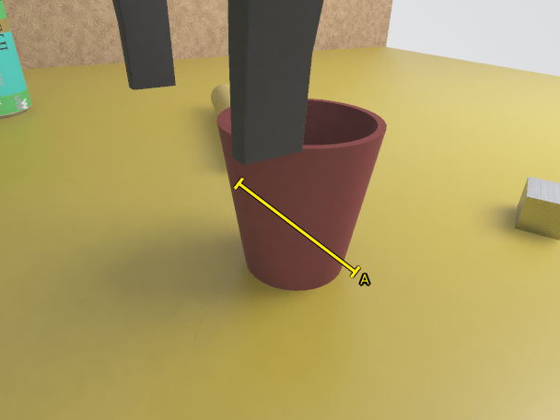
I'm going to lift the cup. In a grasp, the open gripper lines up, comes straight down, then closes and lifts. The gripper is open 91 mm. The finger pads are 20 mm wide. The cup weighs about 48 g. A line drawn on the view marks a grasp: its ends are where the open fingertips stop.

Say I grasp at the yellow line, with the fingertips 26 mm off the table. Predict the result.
It's held firmly, and lifts cleanly.
